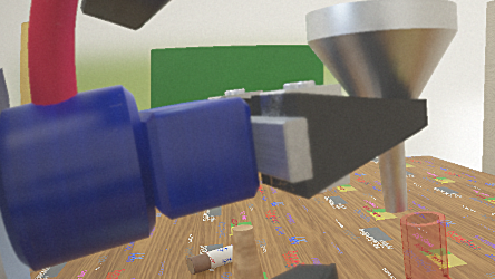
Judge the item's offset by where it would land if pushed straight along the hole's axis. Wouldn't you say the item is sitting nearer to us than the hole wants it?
No

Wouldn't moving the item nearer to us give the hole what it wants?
Yes

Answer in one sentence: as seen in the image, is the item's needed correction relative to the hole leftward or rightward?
Its needed correction is rightward.

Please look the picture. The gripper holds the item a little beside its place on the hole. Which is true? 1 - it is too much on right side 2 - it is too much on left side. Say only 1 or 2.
2
